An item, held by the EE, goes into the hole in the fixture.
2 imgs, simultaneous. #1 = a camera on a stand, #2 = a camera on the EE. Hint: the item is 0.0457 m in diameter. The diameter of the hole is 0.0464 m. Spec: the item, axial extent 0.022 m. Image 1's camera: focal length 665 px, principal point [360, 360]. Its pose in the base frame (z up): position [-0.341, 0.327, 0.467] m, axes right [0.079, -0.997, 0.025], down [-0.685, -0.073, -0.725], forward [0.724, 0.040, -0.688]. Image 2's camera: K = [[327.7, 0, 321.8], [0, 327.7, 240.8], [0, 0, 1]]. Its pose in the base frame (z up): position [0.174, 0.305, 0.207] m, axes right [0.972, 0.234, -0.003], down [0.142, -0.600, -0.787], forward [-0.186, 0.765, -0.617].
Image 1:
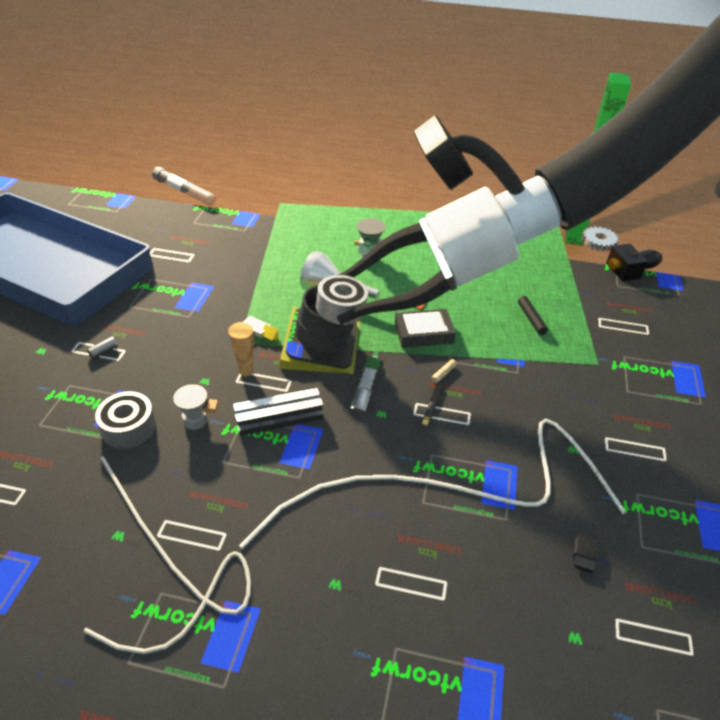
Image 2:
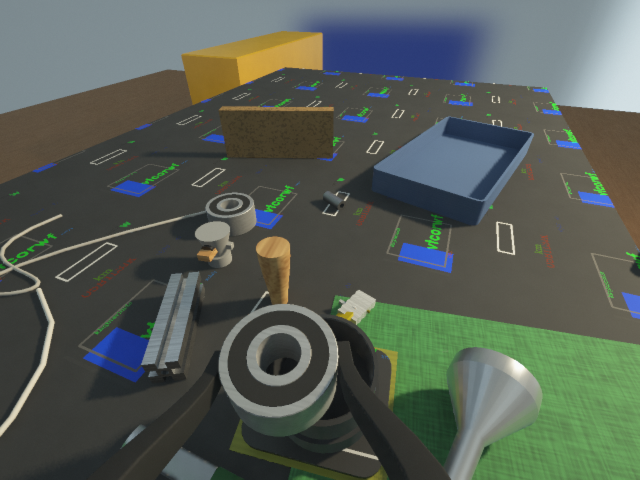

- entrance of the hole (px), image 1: [329, 301]
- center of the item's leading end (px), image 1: [340, 308]
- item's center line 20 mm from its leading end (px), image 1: [343, 291]
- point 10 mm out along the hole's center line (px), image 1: [331, 293]
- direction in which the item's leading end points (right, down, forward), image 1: [-0.14, 0.73, 0.67]
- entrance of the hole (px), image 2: [322, 363]
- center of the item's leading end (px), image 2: [283, 376]
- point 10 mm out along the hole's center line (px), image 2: [321, 354]
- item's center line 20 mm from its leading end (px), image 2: [279, 355]
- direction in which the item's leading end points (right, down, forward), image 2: [0.01, 0.71, 0.70]
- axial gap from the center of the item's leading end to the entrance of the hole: 5.5 mm
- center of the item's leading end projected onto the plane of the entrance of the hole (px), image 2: [285, 381]
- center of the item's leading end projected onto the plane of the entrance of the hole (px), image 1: [339, 313]

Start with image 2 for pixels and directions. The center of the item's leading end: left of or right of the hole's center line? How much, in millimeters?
left, 17.6 mm

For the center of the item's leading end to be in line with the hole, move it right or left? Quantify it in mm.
right, 17.6 mm

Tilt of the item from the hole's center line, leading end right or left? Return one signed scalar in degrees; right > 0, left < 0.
-3

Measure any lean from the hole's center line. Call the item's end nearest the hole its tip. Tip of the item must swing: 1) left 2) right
2

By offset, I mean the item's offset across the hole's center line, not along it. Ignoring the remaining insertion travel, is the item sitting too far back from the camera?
No.

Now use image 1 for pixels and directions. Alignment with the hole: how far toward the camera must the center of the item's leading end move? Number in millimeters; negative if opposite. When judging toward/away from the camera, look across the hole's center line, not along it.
-13.7
